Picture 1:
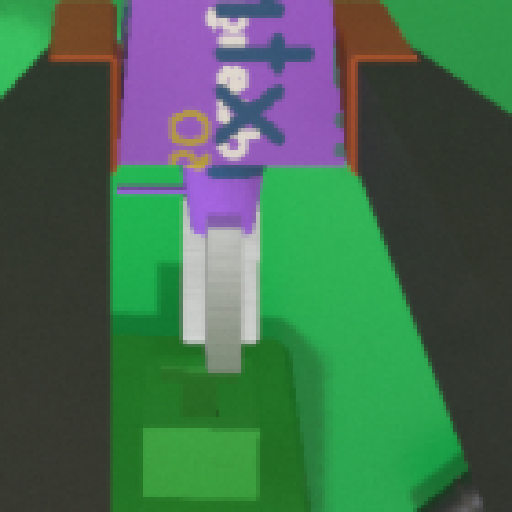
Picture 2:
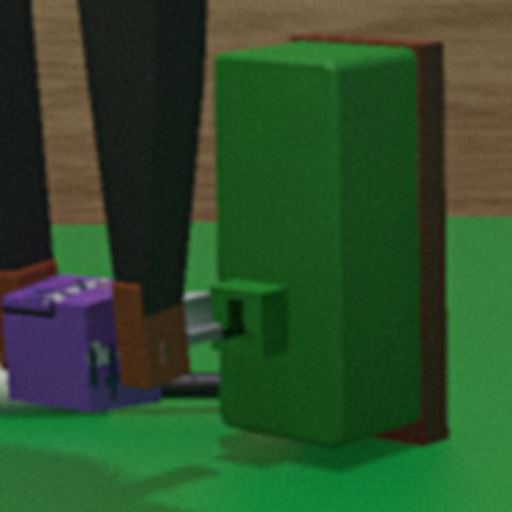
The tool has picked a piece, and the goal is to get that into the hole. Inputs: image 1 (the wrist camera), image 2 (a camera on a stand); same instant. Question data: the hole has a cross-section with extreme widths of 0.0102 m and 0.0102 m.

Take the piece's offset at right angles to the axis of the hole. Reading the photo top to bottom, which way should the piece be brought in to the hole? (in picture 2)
Toward the bottom

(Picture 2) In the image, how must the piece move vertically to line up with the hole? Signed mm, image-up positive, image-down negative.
-3 mm

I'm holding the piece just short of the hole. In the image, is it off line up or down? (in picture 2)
up

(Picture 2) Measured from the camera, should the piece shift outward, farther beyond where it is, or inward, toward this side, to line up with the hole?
Inward

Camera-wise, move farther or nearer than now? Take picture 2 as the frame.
Nearer
